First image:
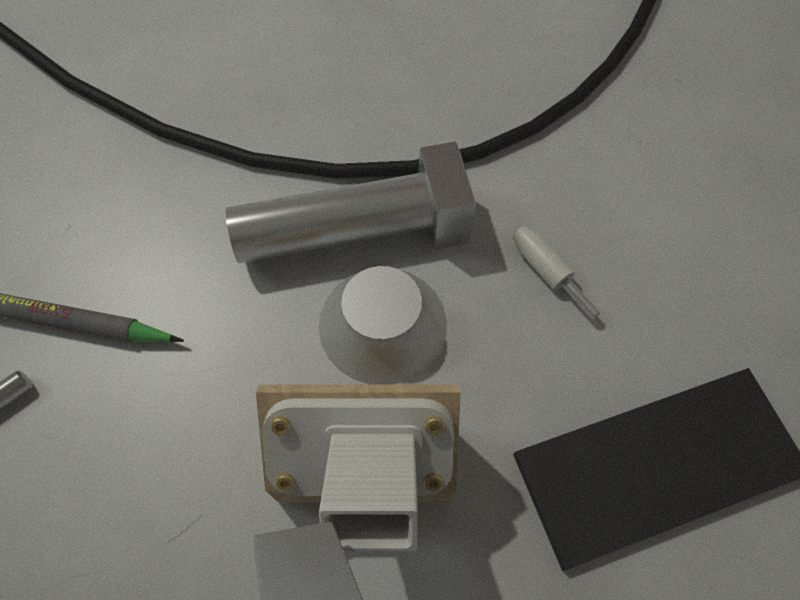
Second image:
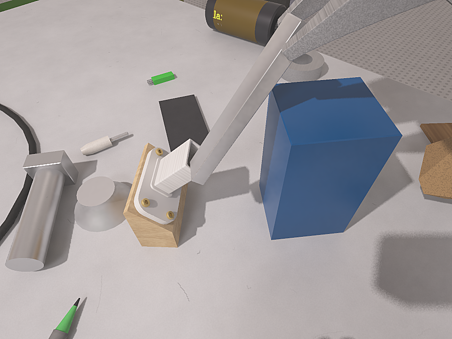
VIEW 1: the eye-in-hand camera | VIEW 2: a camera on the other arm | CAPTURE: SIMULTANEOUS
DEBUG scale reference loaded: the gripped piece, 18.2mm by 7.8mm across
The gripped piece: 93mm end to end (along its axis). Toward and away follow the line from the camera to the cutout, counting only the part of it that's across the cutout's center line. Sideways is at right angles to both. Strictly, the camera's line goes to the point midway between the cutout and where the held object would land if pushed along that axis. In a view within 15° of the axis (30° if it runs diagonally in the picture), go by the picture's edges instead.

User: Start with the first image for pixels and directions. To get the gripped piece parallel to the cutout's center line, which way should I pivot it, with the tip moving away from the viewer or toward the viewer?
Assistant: Toward

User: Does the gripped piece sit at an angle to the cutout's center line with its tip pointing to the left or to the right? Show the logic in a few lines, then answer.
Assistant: Tip at (294, 542)
10 mm back along its center line: (300, 565)
If it were straight, that would be at (287, 575)
The difference has a component of 11.4 px to the right
At about 4.64 px/mm, that's 11.4 / 4.64 = 2.5 mm
Its rear end leans asin(2.5 / 10) = 14° that way, so its tip points to the left
Answer: Left

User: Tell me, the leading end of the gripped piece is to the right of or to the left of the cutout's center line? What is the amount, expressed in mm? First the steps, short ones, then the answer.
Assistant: Tip at (294, 542), cutout at (368, 531)
Gap along the axis ≈ 4.4 mm
Pushed straight in, it lands at (297, 528)
Its miss has a component of 71.4 px to the left
Scale that way ≈ 4.22 px/mm
Offset = 71.4 / 4.22 = 16.9 mm
Answer: Left, 16.9 mm
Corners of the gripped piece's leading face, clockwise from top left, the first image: (256, 535), (329, 522), (331, 548), (258, 561)
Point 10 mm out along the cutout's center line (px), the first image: (366, 563)
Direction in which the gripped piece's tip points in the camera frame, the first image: [-0.28, -0.15, 0.95]
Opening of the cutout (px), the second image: (195, 156)
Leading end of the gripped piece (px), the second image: (195, 173)
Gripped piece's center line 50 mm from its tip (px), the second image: (244, 103)
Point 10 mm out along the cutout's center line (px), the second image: (206, 149)
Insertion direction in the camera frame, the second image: [-0.72, 0.41, 0.55]
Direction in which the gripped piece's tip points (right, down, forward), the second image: [-0.53, 0.71, 0.46]
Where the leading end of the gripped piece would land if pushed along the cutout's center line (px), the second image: (190, 176)
